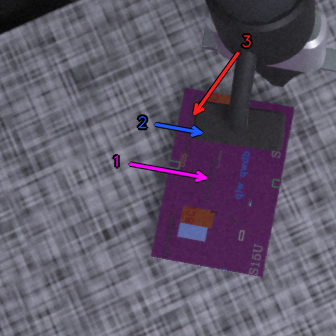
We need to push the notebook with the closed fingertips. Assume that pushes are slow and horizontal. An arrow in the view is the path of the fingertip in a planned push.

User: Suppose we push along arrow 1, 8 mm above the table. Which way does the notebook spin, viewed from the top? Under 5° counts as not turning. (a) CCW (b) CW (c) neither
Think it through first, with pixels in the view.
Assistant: The push goes from (130, 164) to (205, 177).
In the view, it goes mostly right.
The center of mass is at (223, 182).
The push's line passes through the center of mass.
Pushing right, through the center of mass, slides it with almost no turn.
Answer: c
